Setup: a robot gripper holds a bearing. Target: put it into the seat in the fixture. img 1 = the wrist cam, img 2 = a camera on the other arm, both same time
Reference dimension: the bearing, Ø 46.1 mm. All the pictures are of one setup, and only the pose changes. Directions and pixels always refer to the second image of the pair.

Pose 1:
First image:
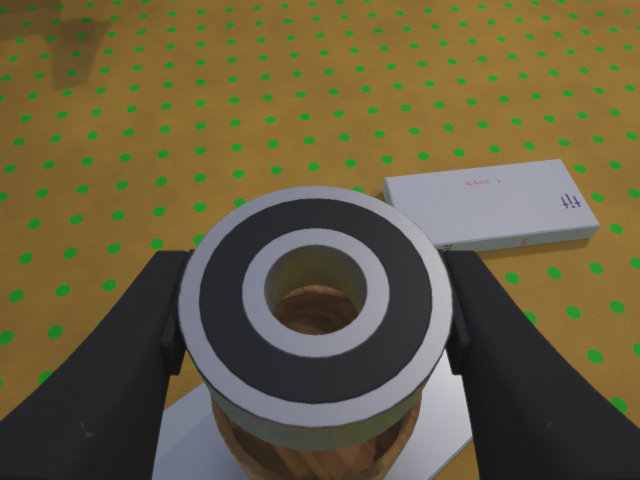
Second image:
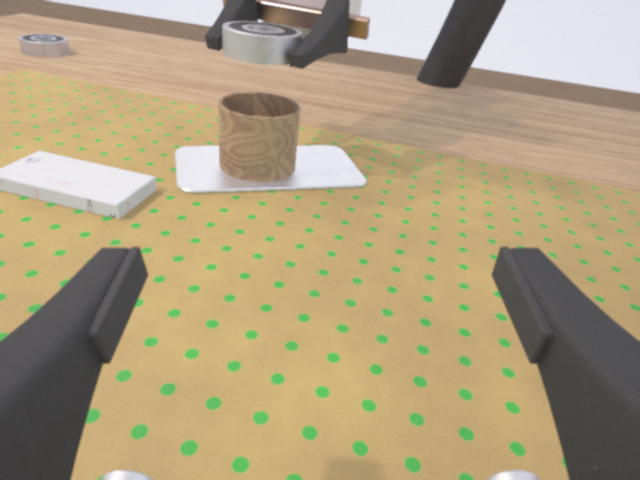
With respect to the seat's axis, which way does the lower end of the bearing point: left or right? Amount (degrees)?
0.0°

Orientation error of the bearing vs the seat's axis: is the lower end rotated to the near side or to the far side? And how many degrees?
0.0°

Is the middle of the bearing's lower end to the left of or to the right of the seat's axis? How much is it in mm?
Right, 0.1 mm
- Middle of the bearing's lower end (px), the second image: (262, 55)
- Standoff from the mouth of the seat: 29.1 mm

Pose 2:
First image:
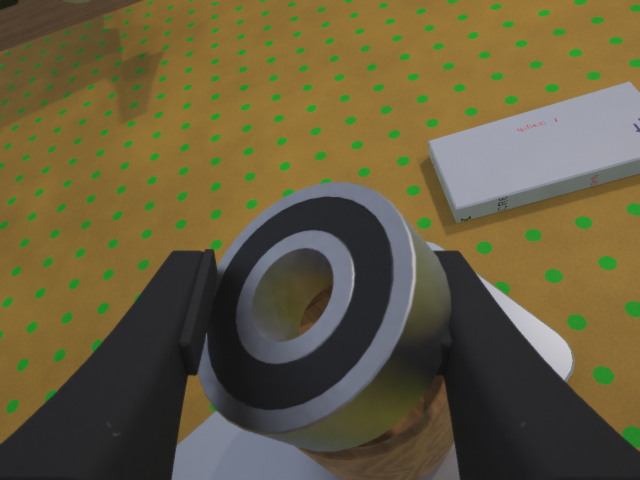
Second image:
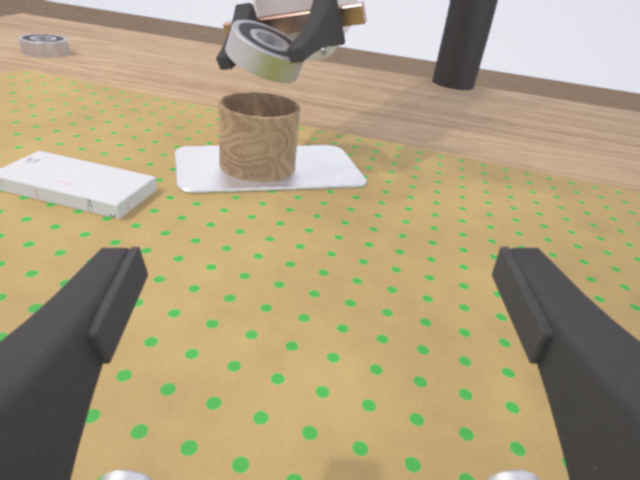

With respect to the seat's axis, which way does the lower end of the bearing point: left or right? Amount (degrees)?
Left, 16.6°

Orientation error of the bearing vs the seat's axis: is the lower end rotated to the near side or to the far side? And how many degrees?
Far side, 9.0°

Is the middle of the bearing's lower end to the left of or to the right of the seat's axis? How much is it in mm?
Right, 0.5 mm
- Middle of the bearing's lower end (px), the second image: (262, 62)
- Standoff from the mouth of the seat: 23.6 mm

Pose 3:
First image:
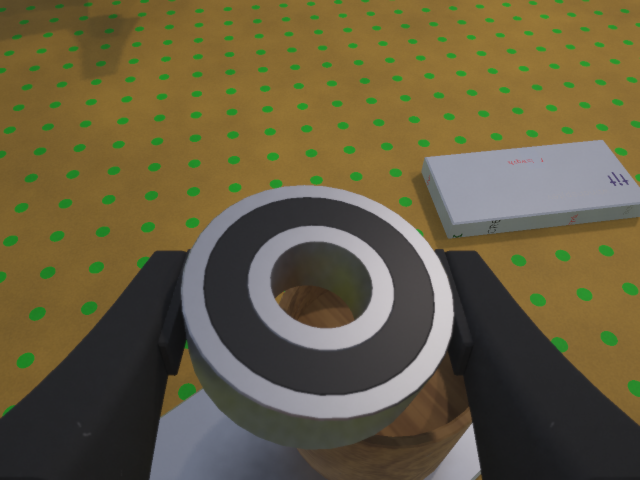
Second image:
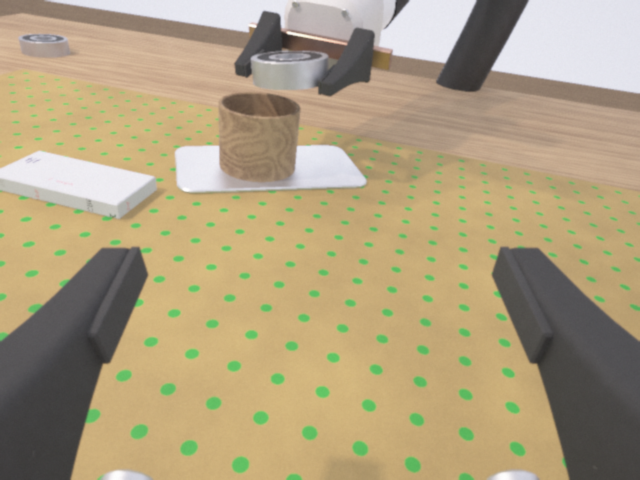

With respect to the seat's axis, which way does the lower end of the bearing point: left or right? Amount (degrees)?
Right, 7.2°

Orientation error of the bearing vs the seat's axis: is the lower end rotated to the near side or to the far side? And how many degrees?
Near side, 3.5°

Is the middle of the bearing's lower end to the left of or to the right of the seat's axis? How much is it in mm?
Right, 18.2 mm
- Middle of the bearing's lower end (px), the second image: (290, 81)
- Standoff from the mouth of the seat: 15.7 mm
